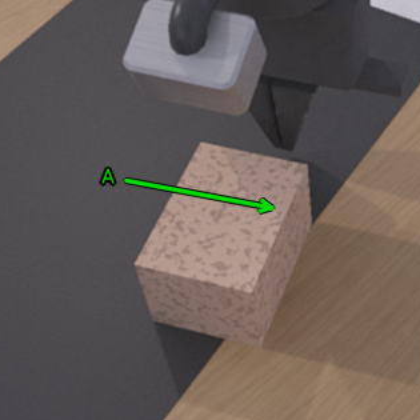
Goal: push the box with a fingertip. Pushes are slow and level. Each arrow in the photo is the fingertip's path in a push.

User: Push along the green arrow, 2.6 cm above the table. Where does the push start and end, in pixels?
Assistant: From (126, 180) to (271, 207)

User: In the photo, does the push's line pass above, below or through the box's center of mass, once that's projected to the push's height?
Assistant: Above it

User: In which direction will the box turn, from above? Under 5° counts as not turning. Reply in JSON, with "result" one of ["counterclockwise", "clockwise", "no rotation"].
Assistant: {"result": "clockwise"}
